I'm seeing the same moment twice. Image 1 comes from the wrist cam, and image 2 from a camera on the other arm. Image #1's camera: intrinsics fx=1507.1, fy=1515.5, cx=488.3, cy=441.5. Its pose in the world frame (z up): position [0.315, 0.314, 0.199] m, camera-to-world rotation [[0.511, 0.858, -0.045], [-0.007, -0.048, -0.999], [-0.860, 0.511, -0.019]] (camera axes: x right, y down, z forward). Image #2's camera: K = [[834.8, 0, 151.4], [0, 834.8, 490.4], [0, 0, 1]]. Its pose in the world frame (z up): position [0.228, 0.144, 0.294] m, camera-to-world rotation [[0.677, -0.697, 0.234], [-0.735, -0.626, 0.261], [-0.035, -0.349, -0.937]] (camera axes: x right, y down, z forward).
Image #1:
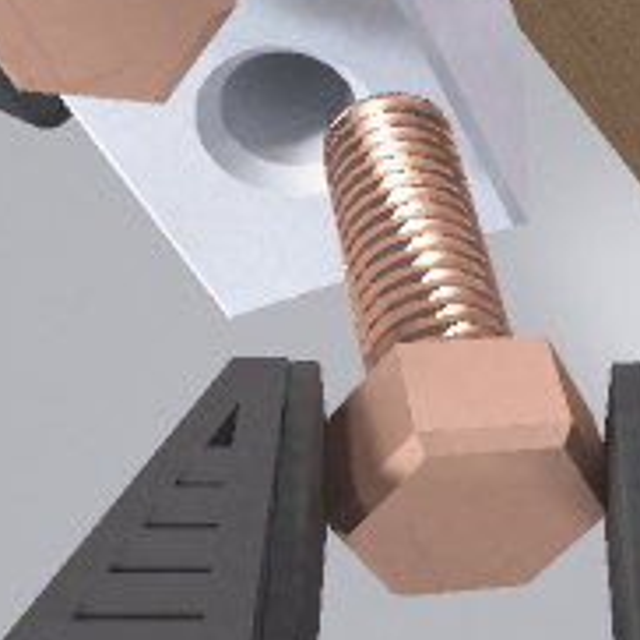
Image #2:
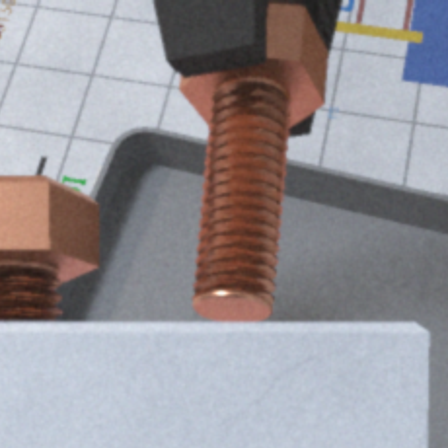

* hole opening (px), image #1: [287, 124]
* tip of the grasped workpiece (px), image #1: [387, 143]
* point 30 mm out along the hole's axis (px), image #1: [258, 362]
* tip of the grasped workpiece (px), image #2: [232, 310]
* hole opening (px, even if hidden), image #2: [227, 342]
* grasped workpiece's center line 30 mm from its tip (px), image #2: [250, 114]
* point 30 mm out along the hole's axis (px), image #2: [228, 110]
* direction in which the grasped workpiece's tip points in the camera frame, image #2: [-0.10, 0.99, -0.12]
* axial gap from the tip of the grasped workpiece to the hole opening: 5.8 mm
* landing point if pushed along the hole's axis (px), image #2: [232, 351]
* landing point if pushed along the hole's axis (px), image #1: [389, 103]
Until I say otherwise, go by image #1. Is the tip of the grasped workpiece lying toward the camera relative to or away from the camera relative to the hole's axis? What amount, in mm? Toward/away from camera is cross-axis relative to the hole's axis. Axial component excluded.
toward, 3.6 mm
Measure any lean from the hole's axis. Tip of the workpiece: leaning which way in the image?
Left
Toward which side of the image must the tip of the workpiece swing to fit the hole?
Right
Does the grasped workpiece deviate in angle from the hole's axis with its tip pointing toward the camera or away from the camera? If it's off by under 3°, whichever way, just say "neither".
neither
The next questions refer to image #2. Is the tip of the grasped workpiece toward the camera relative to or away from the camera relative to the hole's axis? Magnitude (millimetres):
away, 9.7 mm
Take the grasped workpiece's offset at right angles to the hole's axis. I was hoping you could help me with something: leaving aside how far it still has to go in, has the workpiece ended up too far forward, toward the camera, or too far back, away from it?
back
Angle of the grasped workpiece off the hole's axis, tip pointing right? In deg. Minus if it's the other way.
-5
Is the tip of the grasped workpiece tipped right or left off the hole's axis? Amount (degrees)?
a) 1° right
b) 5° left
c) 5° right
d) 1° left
b
